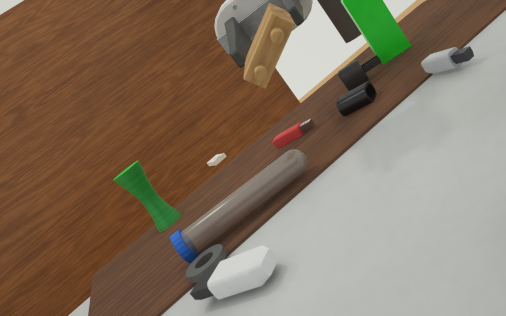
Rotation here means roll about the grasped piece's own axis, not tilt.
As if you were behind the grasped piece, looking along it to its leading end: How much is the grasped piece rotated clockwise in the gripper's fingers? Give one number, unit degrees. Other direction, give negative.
30.1
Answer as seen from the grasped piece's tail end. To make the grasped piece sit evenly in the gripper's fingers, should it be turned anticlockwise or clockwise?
Anticlockwise
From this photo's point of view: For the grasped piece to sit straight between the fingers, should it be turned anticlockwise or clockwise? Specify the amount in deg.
Clockwise, 30.1°
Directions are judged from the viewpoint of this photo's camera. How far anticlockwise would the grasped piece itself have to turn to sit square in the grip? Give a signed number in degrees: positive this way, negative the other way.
-30.1
